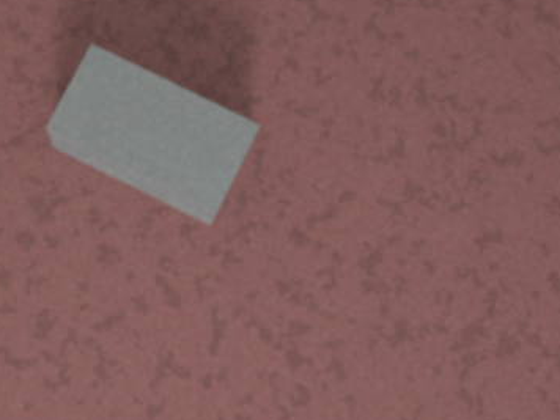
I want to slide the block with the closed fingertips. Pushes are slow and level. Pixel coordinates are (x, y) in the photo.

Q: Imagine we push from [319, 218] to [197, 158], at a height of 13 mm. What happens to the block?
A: It slides along with almost no turn.
